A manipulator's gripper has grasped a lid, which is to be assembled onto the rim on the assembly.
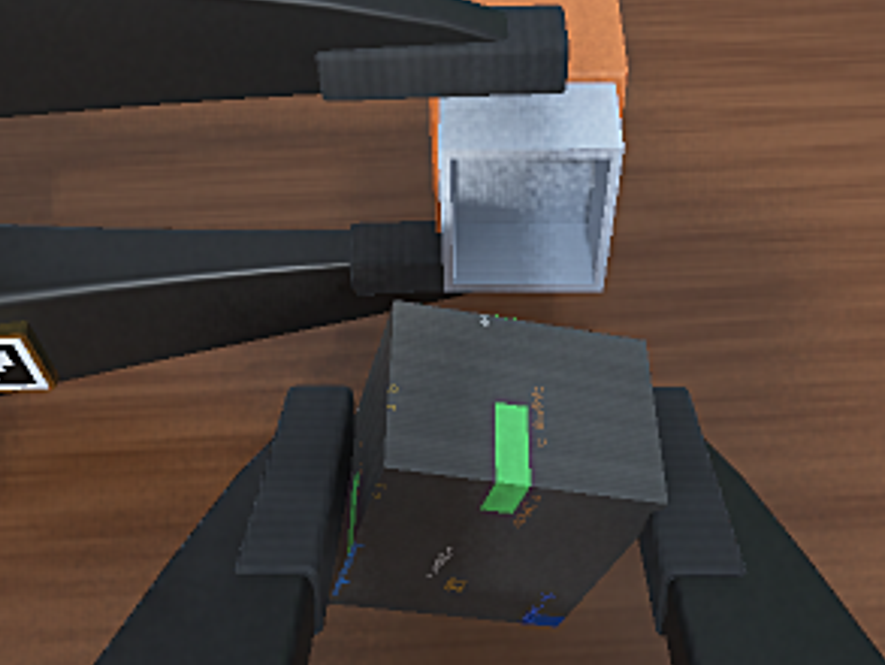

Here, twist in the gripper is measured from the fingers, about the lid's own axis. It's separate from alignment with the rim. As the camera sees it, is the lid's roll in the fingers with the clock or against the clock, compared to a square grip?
with the clock

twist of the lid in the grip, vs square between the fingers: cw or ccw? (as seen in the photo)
cw

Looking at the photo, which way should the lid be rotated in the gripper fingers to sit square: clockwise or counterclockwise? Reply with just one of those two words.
counterclockwise

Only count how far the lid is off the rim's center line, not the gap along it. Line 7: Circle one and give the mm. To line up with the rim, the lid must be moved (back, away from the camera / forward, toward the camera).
Forward, toward the camera, 5.0 mm

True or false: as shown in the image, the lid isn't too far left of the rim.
False

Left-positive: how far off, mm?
6.8 mm

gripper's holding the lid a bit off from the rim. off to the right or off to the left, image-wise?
to the left

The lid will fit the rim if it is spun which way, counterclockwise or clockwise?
counterclockwise
